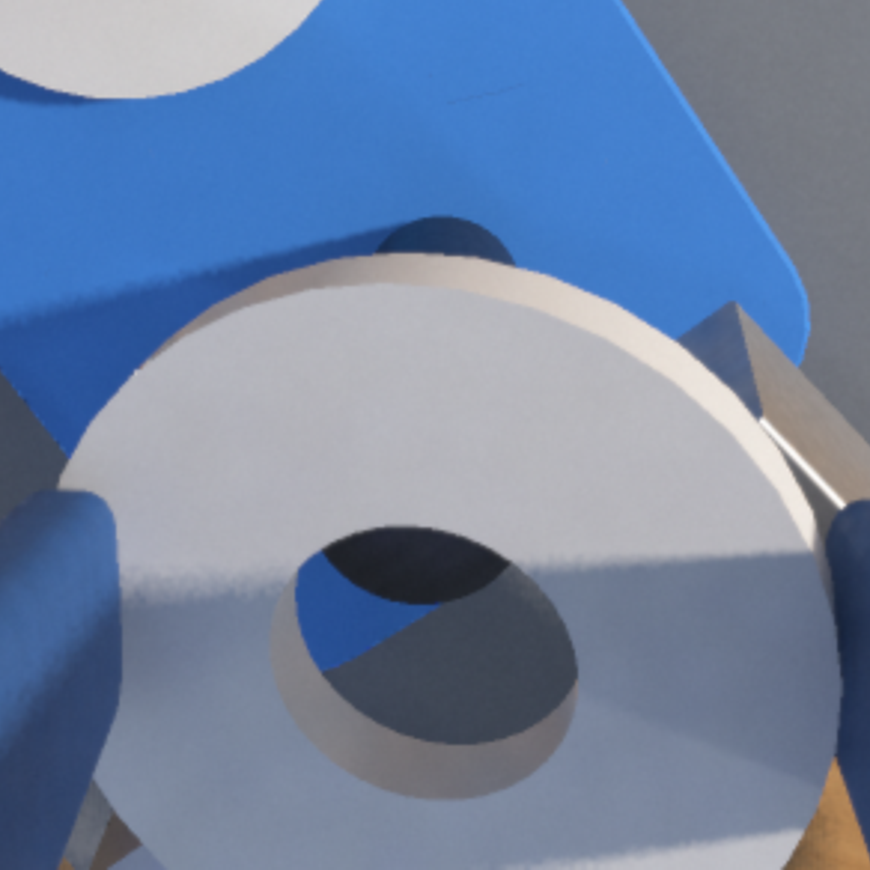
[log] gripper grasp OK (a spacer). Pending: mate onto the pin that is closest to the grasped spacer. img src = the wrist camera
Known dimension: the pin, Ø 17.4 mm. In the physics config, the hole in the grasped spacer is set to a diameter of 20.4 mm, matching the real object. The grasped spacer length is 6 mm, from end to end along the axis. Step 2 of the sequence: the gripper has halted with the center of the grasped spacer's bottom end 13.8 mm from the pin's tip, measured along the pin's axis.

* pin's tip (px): x=420, y=501
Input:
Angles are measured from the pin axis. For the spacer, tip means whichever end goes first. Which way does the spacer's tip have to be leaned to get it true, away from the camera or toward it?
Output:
Away
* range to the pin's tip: 11.7 cm
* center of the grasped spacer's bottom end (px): x=439, y=616
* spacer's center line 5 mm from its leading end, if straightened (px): x=437, y=657
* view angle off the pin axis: 26°
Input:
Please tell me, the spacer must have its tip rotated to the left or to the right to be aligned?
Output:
To the left.
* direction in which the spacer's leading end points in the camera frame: [0.18, -0.28, 0.94]
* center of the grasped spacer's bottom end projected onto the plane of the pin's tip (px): x=445, y=523
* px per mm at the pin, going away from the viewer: 12.1
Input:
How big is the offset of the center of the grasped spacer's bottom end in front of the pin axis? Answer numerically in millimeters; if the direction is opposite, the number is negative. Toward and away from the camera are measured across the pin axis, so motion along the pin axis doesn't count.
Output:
-1.6
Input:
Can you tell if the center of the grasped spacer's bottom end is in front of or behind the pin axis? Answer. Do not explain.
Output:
behind
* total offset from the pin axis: 2.7 mm
